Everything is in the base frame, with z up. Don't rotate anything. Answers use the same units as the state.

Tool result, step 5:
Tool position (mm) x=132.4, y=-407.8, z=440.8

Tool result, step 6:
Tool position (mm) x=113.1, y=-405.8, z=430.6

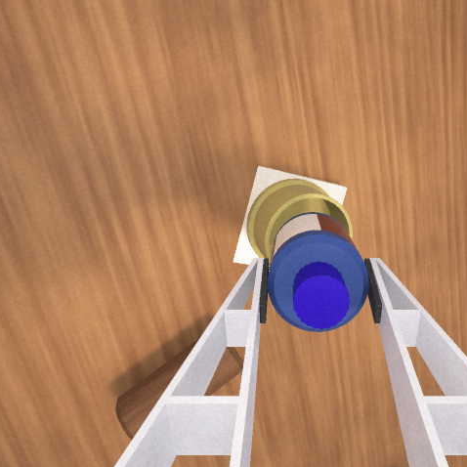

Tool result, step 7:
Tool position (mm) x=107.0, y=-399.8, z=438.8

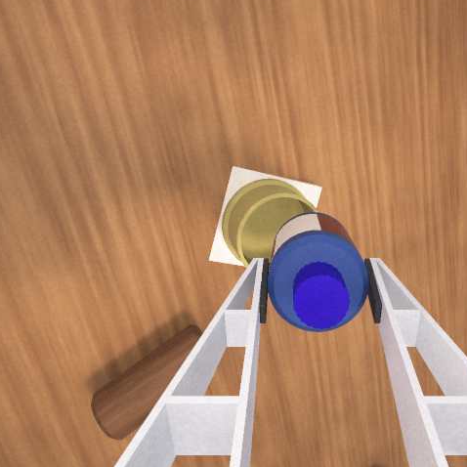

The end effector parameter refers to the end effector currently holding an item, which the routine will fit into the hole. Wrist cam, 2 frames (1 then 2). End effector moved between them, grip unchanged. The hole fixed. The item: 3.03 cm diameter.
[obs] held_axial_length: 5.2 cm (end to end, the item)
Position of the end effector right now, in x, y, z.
x=107.0, y=-399.8, z=438.8
